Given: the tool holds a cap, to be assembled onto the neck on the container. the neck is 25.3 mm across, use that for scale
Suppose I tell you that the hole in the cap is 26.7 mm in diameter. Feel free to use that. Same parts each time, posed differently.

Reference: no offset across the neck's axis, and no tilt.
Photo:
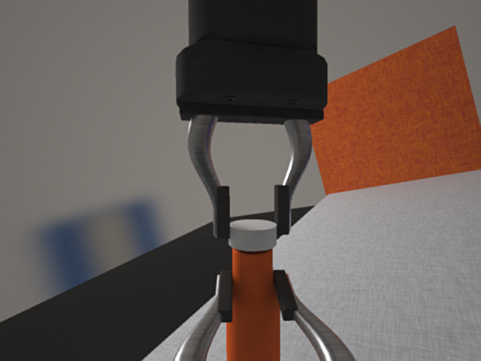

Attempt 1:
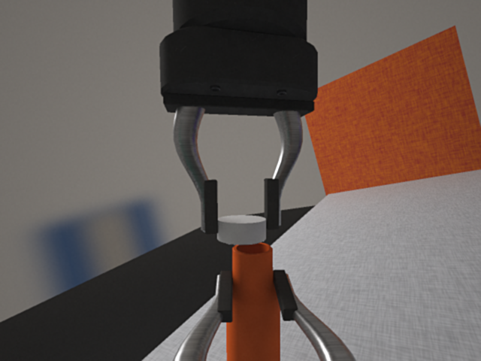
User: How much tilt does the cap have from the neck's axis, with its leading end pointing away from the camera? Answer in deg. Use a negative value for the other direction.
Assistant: -2
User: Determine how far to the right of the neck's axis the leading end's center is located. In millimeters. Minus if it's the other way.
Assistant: -7

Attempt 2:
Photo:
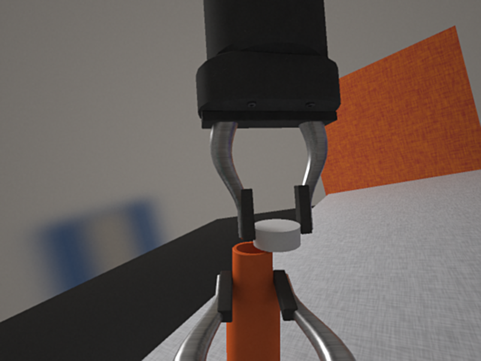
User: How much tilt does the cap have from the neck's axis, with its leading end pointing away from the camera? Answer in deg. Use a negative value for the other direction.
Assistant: 2
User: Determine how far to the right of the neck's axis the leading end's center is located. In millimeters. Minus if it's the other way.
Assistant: 15
